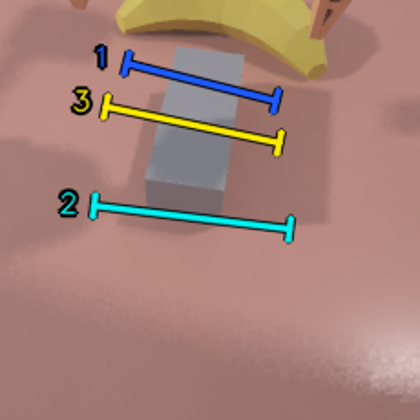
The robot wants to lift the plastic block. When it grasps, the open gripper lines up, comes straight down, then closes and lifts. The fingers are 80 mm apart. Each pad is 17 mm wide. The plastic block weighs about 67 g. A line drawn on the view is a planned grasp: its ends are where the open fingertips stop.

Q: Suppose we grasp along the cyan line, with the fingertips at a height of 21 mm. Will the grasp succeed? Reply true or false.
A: false
